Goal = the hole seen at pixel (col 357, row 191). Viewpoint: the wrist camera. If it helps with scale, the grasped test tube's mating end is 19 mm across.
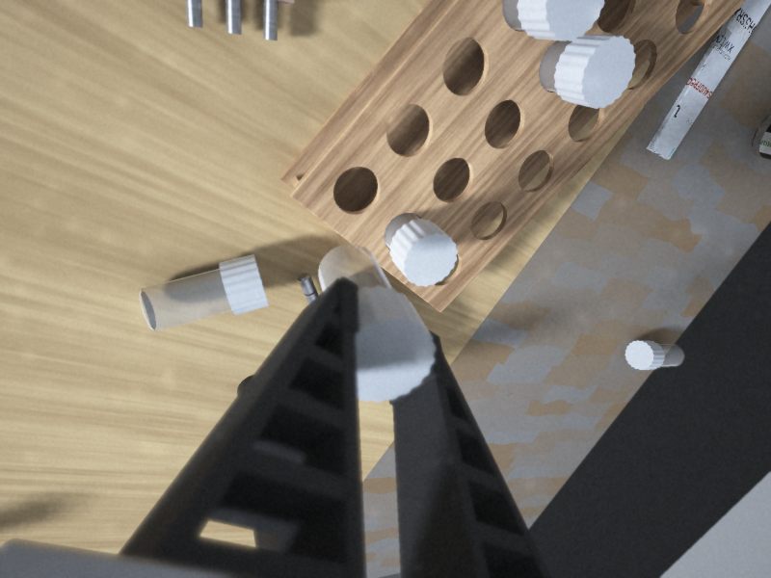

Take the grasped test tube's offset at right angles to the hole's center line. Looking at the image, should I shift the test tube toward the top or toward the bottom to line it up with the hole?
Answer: Shift it toward the top of the image.

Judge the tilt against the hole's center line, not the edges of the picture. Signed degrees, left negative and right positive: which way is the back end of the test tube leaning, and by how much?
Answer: -6.0°

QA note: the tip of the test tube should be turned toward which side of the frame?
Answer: Left

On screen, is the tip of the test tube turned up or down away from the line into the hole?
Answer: down

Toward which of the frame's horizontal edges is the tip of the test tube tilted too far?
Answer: Toward the bottom edge

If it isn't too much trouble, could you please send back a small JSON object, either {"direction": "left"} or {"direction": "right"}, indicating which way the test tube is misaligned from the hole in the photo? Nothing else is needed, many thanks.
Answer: {"direction": "left"}

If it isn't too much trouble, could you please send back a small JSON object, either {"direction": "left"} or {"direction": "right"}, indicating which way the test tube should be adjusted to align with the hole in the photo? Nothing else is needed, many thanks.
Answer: {"direction": "right"}

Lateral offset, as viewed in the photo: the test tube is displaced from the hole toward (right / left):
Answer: Left
